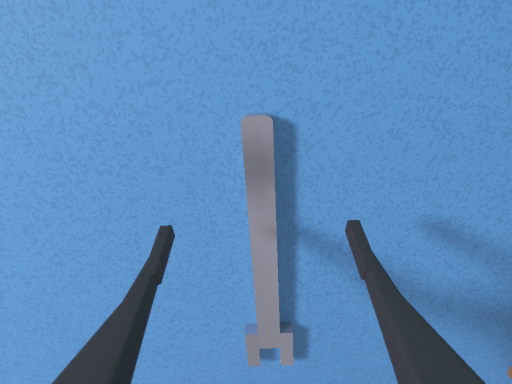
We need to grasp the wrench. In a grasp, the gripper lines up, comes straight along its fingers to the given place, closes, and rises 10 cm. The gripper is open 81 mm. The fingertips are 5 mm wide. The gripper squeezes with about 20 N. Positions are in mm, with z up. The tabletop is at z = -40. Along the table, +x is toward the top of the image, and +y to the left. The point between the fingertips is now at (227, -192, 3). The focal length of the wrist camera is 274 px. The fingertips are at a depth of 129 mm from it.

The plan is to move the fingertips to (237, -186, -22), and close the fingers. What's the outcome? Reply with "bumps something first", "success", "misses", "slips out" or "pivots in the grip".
misses

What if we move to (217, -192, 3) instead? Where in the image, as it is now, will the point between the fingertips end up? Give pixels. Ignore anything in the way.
(259, 246)

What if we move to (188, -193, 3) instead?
(261, 291)
